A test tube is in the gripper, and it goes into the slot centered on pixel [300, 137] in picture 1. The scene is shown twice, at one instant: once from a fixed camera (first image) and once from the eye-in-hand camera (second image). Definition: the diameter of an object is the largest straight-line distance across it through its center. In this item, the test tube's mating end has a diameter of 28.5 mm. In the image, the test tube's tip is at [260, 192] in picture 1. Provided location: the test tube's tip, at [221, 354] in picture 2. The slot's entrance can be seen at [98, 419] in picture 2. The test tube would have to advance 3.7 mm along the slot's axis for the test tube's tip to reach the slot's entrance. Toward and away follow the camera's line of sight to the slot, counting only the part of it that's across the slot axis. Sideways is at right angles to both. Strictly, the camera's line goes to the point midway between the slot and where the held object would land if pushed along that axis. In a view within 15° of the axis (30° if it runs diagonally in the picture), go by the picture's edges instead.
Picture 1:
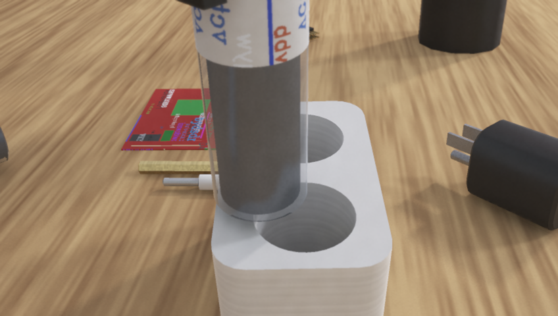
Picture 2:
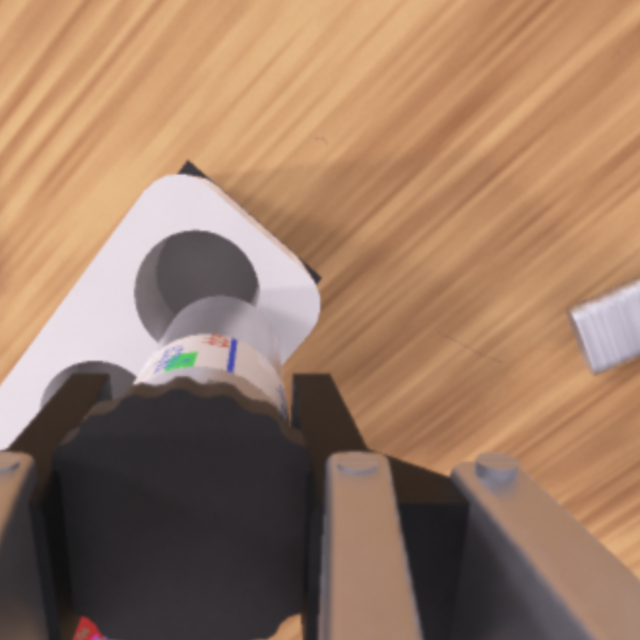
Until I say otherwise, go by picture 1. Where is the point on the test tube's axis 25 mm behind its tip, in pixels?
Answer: [256, 123]
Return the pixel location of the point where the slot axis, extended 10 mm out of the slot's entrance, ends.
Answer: [300, 113]
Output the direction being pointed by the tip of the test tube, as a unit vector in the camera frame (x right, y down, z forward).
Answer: [0.02, 0.80, 0.60]
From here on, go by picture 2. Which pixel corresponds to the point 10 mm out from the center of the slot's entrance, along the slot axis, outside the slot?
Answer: [91, 431]
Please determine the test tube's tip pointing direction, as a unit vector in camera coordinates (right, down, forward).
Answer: [0.01, -0.35, 0.94]
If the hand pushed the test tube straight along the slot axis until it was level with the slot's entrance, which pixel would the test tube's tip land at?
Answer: [221, 351]
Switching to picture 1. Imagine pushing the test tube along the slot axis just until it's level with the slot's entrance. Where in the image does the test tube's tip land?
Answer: [261, 201]
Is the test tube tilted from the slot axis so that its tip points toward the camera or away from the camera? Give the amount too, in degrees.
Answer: 0°
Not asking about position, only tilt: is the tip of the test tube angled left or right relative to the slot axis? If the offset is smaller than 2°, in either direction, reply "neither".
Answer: neither
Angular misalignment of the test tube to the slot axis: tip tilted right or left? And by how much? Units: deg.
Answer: 0°
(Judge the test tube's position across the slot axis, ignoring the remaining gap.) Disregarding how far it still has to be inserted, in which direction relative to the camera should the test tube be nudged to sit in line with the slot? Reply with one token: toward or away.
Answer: away
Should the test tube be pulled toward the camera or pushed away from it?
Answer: pushed
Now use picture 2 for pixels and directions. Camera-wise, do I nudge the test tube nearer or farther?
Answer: farther
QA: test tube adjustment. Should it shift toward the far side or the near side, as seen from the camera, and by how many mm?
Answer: Far side, 30 mm
